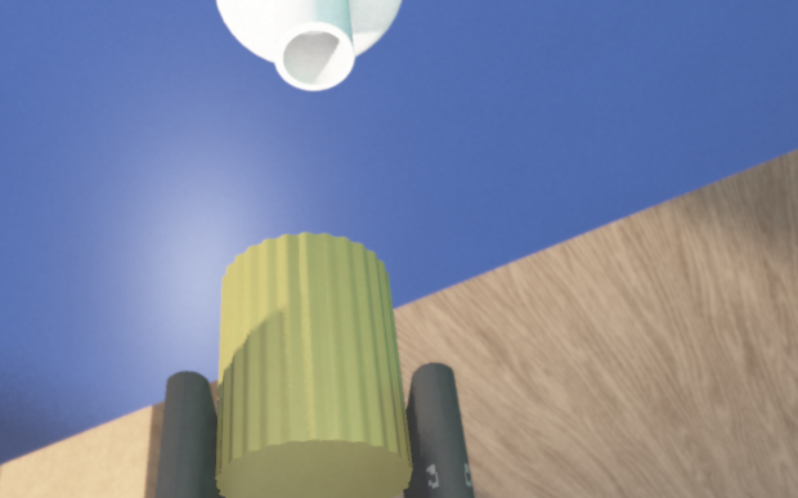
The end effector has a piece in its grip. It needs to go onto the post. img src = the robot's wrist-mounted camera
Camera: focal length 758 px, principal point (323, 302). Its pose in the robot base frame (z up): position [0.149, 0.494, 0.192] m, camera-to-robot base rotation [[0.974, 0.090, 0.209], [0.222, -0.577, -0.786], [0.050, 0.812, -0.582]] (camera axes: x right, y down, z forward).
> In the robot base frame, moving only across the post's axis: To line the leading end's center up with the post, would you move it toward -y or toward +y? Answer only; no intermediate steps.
+y

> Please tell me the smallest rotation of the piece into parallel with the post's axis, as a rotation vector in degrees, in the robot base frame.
[0, 0, 0]

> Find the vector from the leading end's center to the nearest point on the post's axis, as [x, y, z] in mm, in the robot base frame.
[2.6, 1.1, 0.0]

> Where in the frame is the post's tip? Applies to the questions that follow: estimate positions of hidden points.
(315, 58)

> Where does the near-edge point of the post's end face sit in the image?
(313, 23)

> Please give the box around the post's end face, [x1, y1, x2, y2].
[275, 23, 354, 90]

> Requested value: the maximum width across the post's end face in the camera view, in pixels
80

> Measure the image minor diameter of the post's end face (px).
67

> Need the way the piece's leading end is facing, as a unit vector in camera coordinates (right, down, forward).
[-0.05, -0.81, 0.58]

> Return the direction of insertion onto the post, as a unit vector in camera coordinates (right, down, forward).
[-0.05, -0.81, 0.58]

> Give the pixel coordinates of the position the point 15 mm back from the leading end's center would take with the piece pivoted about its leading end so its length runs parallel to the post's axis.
(311, 406)

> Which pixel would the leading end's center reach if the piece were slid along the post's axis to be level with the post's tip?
(295, 62)
